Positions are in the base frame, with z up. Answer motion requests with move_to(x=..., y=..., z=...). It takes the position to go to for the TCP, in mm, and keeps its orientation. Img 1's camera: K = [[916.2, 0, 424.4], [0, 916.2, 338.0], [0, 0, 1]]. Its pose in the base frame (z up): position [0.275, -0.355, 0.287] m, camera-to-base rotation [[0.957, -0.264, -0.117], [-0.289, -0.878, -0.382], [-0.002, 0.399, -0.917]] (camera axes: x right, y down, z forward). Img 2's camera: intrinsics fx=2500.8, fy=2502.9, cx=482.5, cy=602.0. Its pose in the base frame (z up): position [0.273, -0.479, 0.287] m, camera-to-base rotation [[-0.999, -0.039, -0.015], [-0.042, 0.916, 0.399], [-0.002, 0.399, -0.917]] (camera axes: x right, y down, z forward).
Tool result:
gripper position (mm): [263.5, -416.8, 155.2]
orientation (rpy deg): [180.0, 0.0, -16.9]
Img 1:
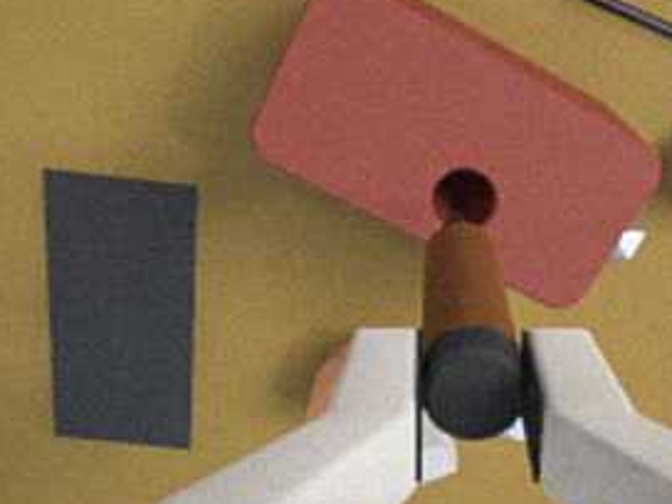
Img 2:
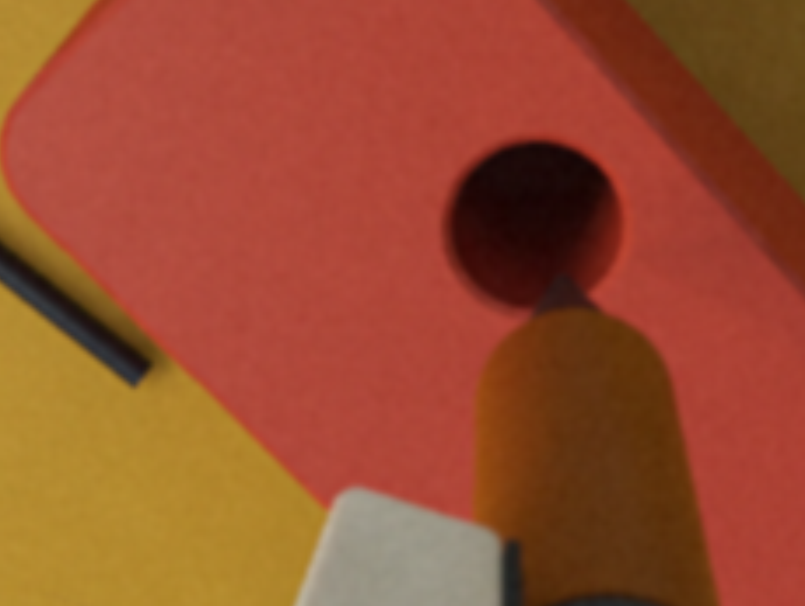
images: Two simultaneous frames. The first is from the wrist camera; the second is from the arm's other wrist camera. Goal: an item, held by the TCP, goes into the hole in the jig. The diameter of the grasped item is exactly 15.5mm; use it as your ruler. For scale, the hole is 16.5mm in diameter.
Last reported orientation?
[180.0, 0.0, -16.9]
